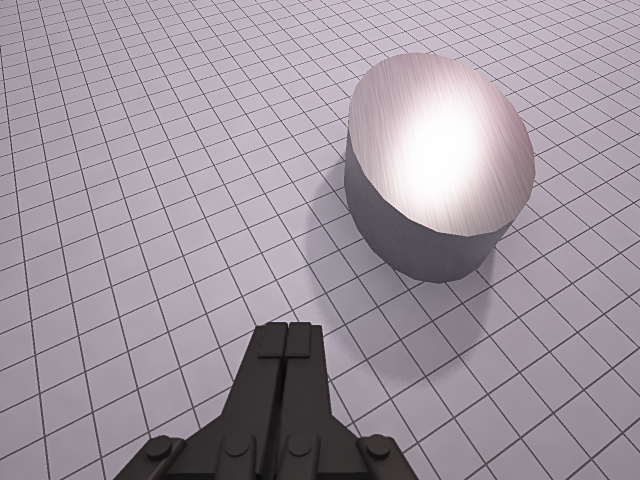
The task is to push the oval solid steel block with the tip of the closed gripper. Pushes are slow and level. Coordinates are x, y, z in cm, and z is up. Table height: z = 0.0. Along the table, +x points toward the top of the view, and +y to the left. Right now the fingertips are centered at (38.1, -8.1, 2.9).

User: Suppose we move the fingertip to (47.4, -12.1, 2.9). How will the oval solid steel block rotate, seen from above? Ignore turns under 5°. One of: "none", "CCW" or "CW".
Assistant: CW

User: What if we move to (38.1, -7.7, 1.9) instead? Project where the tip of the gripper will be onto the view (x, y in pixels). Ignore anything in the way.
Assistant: (281, 358)

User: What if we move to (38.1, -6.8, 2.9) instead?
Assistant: (249, 349)
